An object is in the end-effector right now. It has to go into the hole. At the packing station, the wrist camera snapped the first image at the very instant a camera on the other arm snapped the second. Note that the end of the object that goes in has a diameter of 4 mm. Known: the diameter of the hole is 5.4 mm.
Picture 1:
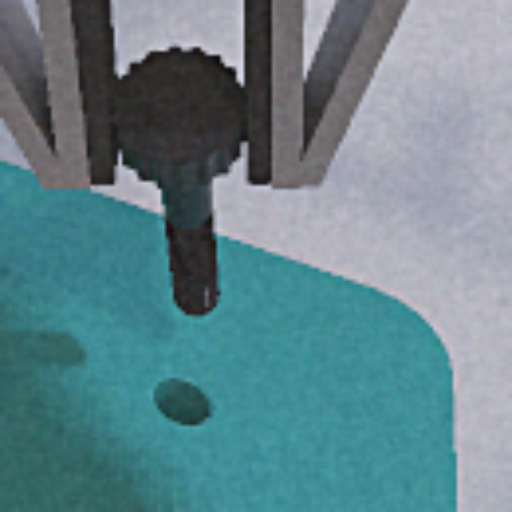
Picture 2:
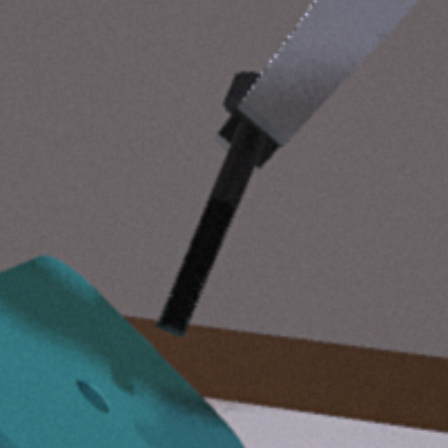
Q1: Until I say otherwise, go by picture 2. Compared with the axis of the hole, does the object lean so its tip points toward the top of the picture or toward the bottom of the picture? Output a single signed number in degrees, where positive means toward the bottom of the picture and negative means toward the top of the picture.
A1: +23
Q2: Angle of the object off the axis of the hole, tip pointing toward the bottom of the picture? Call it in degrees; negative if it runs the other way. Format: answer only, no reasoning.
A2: +23
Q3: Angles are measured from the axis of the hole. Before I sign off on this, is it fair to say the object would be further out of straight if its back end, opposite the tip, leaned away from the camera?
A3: Yes
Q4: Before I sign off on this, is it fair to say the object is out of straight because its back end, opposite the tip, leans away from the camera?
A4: Yes
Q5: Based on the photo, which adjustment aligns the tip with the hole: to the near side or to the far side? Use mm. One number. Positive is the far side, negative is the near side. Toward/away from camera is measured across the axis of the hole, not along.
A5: -3.3
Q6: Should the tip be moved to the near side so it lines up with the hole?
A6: Yes
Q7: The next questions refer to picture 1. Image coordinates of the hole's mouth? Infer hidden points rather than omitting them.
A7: (182, 399)
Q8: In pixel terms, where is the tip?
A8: (196, 296)
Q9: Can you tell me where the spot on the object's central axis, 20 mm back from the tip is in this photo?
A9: (186, 189)
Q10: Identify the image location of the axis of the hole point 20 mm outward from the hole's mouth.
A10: (271, 248)
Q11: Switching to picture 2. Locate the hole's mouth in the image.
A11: (94, 395)
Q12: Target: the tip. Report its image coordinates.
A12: (170, 331)
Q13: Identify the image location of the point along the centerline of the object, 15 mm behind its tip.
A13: (216, 219)
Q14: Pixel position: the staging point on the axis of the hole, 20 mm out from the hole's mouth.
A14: (210, 282)
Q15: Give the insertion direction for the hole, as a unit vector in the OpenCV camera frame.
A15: [-0.70, 0.68, 0.23]
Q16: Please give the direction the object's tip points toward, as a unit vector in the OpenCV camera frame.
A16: [-0.38, 0.92, -0.14]
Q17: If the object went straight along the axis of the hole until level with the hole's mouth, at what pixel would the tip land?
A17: (105, 394)
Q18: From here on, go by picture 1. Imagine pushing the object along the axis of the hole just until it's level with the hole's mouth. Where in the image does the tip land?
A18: (149, 381)
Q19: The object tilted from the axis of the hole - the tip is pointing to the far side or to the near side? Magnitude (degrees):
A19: Far side, 29 degrees
